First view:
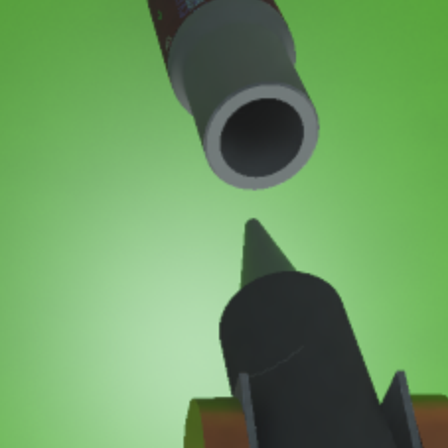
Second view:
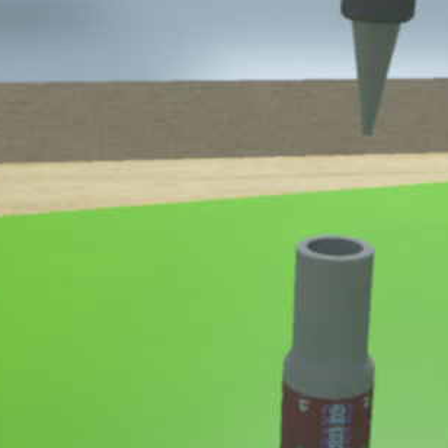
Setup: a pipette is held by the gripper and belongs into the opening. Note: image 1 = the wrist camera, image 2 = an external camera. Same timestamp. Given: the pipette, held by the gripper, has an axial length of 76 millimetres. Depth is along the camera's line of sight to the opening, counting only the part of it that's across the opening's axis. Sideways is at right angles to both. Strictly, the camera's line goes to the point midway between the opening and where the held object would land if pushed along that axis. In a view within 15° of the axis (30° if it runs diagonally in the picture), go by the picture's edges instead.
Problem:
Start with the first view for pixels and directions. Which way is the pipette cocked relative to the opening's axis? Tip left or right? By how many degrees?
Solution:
Right, 1 deg
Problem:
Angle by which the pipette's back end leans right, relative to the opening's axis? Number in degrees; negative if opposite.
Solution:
-1
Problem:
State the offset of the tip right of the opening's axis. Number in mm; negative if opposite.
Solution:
-5.2
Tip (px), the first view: [252, 225]
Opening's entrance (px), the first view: [261, 138]
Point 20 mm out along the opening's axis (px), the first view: [286, 201]
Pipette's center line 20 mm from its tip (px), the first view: [275, 306]
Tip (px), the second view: [366, 135]
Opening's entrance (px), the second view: [335, 246]
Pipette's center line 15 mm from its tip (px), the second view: [373, 61]
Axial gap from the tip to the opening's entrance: 25.1 mm
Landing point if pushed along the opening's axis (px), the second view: [359, 250]
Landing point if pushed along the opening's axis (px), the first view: [224, 143]
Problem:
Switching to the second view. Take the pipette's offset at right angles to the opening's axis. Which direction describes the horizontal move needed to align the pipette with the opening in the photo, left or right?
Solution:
Left
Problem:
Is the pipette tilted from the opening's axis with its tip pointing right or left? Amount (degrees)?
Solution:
Left, 1 deg
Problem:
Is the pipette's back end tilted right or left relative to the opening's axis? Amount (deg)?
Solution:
Right, 1 deg
